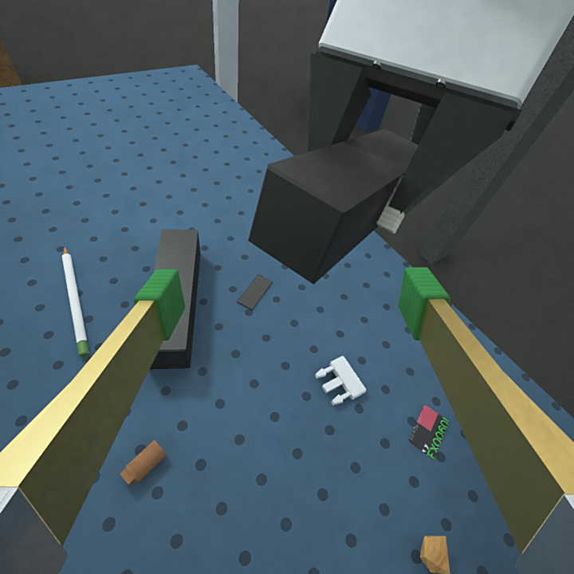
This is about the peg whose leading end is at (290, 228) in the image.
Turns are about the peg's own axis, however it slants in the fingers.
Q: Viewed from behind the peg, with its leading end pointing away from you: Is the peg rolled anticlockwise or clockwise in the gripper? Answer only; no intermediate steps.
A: Anticlockwise
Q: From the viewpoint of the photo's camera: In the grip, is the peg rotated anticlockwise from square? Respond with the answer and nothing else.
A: No
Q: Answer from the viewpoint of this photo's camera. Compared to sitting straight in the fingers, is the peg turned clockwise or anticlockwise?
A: Clockwise
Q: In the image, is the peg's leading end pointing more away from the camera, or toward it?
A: Toward
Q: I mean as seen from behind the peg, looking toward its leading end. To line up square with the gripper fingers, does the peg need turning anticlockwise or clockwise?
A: Clockwise
